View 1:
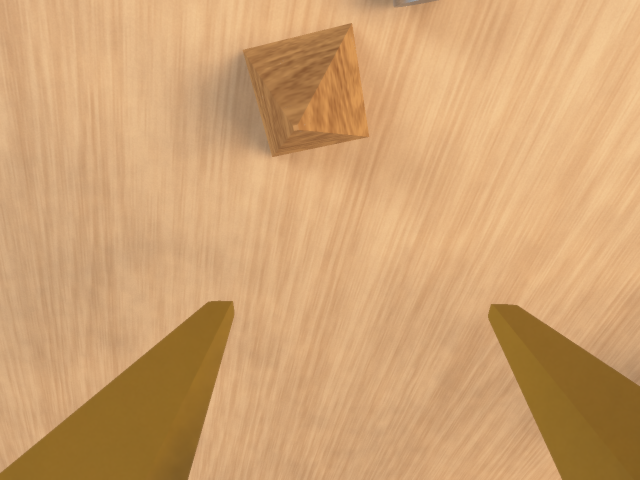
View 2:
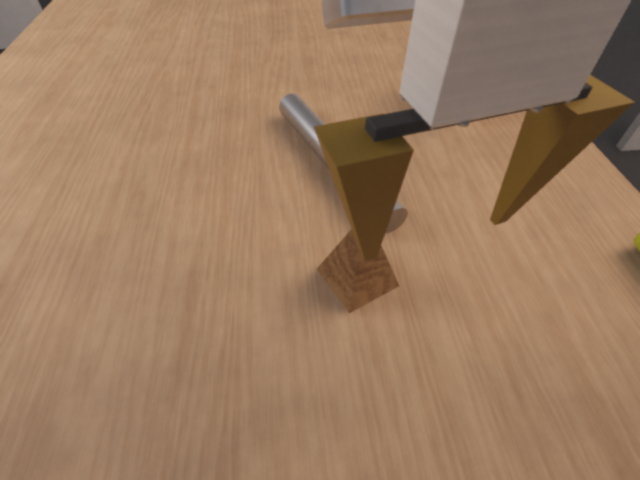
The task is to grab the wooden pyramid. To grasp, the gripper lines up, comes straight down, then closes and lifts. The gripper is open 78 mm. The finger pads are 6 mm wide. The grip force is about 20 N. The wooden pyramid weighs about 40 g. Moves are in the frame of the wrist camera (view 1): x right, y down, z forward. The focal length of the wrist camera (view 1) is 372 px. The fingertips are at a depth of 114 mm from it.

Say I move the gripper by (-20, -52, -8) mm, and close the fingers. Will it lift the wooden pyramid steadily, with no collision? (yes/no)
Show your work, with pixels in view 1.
Open fingertips: (156, 129) and (431, 130)
Their height above the table: 82 mm
Way in: clear.
Between the pads: nothing. They close 5 mm short of it.
Answer: no
